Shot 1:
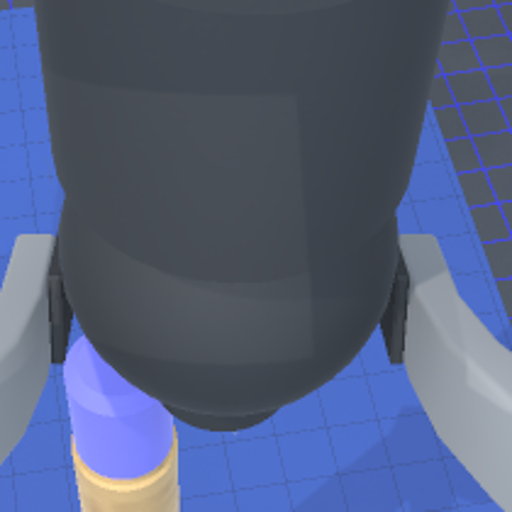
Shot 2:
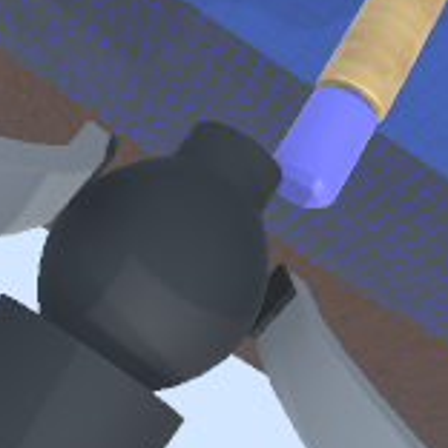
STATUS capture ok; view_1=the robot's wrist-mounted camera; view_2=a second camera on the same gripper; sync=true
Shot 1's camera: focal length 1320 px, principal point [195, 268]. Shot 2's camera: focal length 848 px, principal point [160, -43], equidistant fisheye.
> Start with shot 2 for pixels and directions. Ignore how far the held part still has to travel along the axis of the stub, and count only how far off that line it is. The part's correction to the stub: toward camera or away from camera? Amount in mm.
Away from camera, 5.8 mm.
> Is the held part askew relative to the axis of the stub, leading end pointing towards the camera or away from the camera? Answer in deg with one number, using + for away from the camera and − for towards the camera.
-0.7
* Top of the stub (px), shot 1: [116, 361]
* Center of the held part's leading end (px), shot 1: [221, 368]
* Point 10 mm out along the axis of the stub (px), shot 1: [113, 322]
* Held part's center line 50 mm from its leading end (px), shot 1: [233, 119]
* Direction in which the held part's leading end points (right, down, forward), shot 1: [-0.01, 0.58, 0.81]
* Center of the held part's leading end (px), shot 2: [238, 153]
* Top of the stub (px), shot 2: [294, 192]
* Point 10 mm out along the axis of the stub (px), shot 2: [269, 233]
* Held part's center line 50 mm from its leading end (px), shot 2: [82, 370]
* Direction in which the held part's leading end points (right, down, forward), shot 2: [0.56, -0.68, 0.48]
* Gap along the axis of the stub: 1.4 mm
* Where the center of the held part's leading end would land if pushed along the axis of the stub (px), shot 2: [242, 147]
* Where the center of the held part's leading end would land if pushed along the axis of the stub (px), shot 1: [221, 373]
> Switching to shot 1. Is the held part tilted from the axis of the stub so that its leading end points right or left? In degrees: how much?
Left, 0.6°
